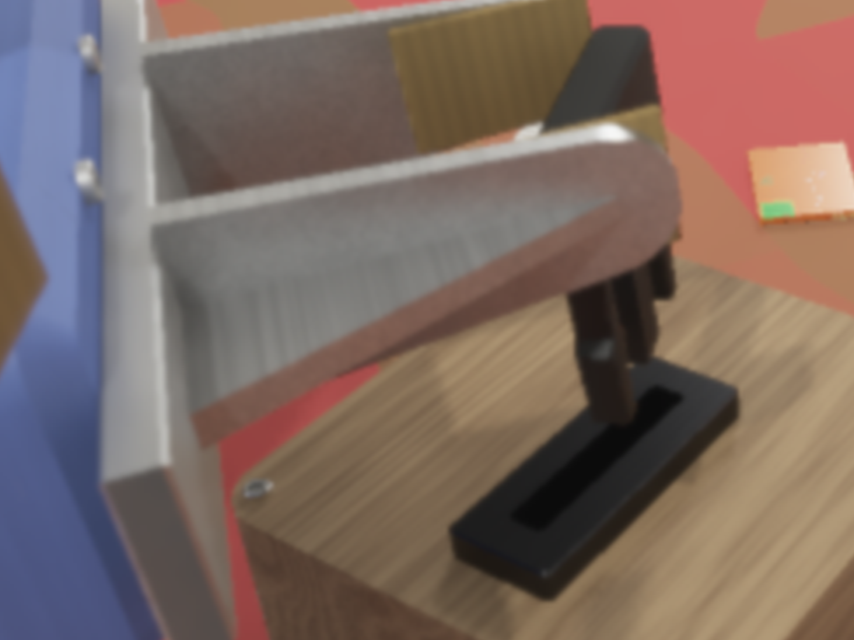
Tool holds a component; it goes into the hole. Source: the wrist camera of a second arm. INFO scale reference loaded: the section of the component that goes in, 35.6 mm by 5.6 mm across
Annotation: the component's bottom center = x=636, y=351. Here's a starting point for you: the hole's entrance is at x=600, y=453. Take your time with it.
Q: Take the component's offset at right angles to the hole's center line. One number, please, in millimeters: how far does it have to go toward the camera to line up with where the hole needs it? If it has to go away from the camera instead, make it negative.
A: -5.7 mm
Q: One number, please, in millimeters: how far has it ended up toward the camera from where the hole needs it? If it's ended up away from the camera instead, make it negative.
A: +5.7 mm
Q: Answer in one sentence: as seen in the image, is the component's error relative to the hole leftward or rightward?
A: Its error is rightward.
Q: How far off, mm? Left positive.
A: -7.0 mm
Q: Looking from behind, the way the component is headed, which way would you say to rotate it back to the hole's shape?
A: Clockwise.
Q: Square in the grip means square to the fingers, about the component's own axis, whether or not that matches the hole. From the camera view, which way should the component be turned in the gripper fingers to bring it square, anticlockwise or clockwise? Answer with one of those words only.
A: anticlockwise
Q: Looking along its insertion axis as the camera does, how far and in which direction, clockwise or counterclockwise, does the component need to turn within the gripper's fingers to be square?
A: It needs to turn 28° counterclockwise in the fingers.
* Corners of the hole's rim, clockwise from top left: x=505, y=517, x=654, y=383, x=687, y=396, x=540, y=533
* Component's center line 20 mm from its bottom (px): x=615, y=237
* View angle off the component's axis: 53 degrees
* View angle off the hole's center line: 50 degrees
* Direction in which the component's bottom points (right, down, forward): [0.08, 0.84, 0.53]
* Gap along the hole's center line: 23.1 mm
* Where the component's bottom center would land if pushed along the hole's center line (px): x=648, y=472
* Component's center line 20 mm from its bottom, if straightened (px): x=625, y=236
